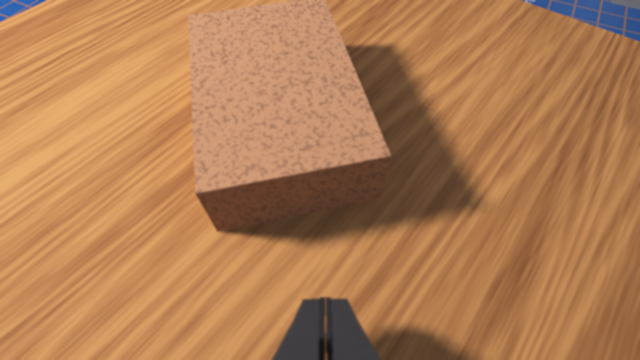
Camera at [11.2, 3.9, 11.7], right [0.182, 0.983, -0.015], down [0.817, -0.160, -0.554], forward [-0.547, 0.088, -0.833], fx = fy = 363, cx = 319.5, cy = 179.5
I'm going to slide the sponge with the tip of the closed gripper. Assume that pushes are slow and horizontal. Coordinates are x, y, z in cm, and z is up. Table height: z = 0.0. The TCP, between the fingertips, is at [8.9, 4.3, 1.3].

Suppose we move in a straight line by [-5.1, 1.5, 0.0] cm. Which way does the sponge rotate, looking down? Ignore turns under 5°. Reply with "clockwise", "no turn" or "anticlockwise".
anticlockwise

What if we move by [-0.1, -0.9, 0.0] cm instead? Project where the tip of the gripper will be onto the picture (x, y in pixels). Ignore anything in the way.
[294, 321]
